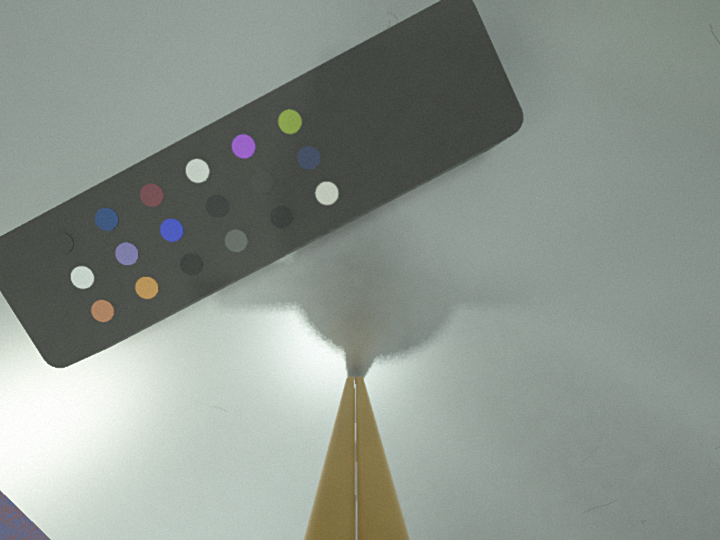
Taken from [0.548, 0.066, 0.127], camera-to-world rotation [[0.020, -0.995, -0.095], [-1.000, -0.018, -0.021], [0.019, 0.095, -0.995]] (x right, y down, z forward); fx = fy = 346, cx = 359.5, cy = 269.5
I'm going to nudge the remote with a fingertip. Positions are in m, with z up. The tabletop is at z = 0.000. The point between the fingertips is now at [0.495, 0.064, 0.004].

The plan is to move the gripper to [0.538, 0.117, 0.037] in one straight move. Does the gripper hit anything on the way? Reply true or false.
false
